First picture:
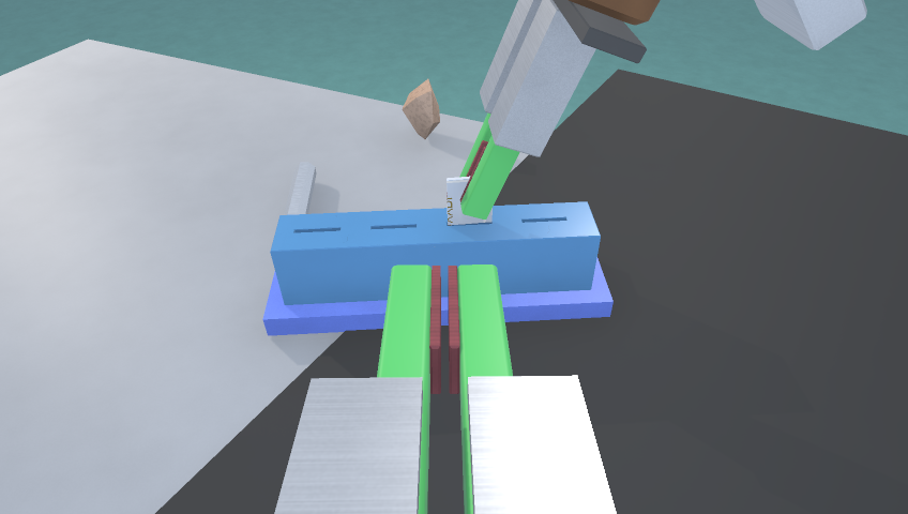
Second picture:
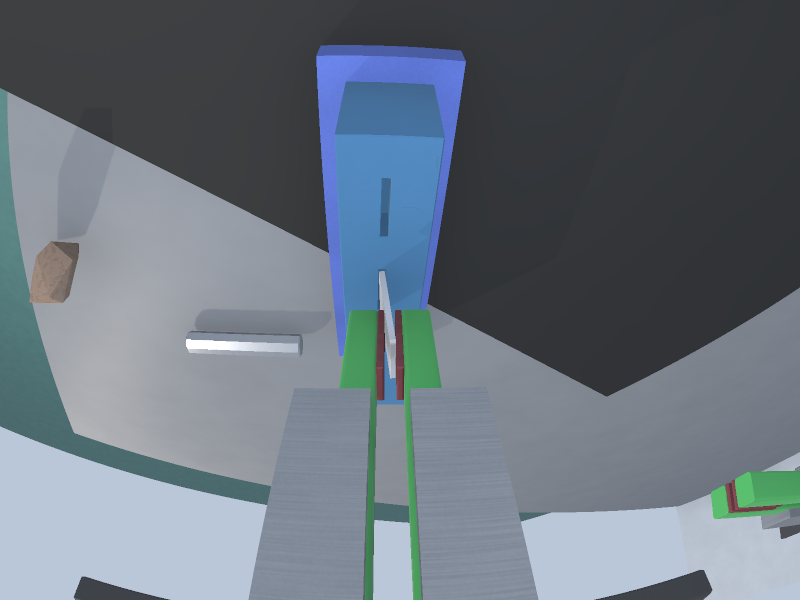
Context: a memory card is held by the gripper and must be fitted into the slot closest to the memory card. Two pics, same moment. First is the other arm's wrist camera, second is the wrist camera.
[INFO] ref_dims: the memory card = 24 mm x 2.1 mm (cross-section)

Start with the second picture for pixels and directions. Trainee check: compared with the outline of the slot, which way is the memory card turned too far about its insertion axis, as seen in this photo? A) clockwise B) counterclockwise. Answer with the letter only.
B
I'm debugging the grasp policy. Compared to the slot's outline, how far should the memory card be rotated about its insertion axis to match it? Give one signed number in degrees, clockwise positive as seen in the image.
2°
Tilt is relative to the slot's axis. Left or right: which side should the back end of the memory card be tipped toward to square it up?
Left
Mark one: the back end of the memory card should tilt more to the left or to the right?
left
